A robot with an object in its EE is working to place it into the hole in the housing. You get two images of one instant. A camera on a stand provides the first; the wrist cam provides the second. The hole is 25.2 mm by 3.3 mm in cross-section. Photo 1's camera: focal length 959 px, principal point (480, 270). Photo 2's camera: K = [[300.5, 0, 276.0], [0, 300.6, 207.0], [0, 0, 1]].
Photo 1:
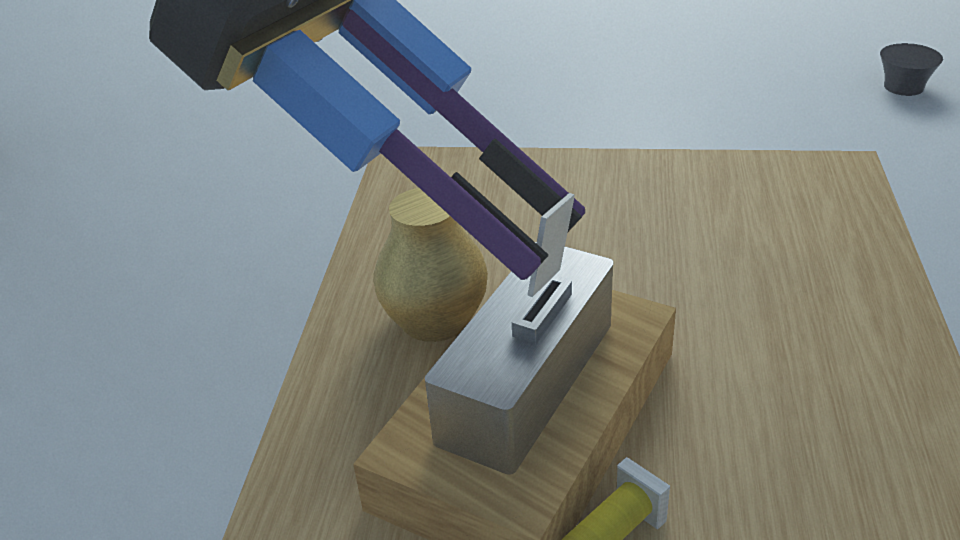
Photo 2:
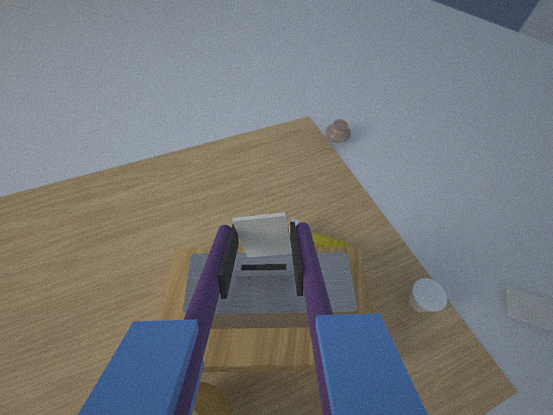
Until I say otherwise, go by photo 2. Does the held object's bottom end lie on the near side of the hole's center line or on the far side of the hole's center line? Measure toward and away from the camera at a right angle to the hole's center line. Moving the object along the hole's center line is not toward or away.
Far side
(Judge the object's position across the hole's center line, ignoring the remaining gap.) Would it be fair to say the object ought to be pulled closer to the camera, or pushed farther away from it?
pulled
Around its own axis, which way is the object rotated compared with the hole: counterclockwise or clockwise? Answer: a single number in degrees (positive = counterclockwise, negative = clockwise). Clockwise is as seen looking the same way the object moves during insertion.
0.0
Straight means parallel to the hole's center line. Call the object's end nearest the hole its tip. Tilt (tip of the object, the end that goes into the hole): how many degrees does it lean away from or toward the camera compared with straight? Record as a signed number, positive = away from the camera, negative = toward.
-5.3°
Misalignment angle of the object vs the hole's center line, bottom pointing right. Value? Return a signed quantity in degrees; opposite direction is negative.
+10.8
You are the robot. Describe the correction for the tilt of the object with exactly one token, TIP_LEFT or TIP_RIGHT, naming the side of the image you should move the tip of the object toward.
TIP_LEFT
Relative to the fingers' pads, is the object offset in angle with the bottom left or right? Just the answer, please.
Right
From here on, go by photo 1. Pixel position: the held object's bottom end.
(544, 282)
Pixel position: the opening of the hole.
(542, 300)
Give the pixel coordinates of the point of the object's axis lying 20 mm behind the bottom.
(552, 235)
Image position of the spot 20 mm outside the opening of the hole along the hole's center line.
(541, 258)
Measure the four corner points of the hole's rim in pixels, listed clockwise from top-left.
(552, 280), (560, 282), (531, 321), (523, 319)
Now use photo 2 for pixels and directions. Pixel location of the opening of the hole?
(264, 266)
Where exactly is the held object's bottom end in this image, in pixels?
(270, 253)
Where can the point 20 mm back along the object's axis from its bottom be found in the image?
(263, 232)
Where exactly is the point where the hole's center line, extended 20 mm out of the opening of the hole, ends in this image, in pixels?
(264, 250)
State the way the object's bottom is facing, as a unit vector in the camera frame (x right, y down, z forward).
[0.14, 0.64, 0.76]
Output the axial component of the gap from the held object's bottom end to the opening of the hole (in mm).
11
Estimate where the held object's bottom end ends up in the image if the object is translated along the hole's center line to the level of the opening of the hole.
(269, 262)
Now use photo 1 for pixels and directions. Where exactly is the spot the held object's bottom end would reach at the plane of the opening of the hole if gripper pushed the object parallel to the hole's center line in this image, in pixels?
(544, 306)
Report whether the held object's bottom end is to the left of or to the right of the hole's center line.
Right
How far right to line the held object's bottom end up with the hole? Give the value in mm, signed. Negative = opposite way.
-1
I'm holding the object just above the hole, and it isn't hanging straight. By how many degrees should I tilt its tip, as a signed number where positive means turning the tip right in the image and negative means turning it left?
9.8°
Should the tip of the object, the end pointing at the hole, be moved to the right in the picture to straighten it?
Yes
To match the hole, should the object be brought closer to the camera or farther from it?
Farther
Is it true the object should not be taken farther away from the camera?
No
